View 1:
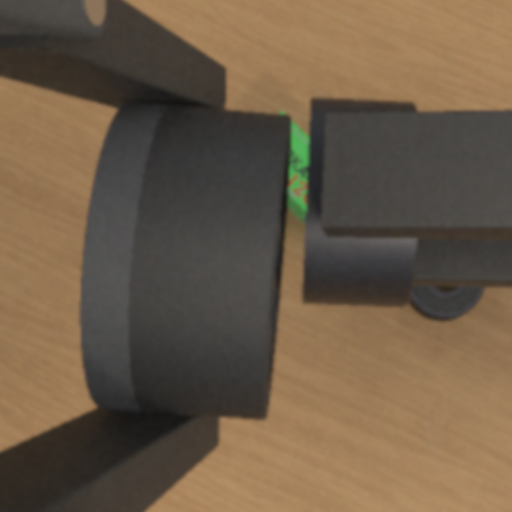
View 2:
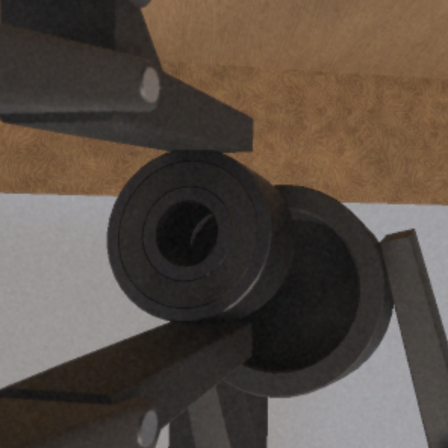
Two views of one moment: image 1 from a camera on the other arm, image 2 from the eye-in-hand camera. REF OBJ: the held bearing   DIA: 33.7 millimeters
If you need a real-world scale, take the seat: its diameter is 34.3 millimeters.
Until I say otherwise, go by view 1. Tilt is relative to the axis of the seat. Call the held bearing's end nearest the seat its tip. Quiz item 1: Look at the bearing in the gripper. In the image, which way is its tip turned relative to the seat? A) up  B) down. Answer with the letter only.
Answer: B
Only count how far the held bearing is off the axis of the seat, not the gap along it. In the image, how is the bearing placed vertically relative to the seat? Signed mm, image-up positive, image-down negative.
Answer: +11 mm
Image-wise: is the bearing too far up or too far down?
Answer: Too far up
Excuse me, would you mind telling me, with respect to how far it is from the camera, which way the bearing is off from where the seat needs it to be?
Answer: Too far from the camera
